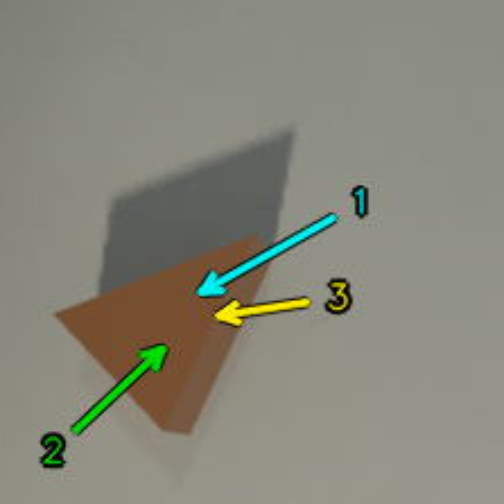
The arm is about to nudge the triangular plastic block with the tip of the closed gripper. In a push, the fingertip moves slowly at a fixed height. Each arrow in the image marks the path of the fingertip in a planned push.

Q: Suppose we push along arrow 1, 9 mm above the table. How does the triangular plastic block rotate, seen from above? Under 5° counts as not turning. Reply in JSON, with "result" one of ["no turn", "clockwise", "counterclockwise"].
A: {"result": "counterclockwise"}
